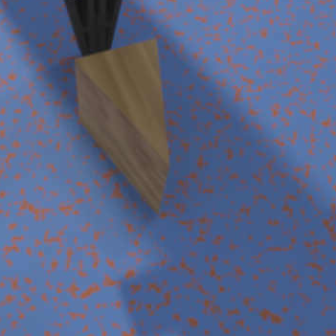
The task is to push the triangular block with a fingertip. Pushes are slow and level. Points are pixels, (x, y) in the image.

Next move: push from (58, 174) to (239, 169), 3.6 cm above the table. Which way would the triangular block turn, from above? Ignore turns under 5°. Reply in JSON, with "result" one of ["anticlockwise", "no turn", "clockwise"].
{"result": "anticlockwise"}
